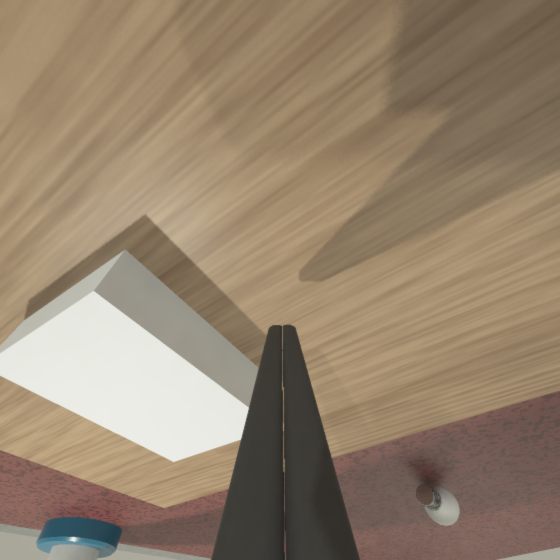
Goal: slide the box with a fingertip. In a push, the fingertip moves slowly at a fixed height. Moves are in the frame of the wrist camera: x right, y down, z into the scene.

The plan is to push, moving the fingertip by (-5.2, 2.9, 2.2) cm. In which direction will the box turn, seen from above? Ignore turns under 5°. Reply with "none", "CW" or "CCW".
none

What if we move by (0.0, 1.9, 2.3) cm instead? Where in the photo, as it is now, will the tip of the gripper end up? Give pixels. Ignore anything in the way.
(281, 357)
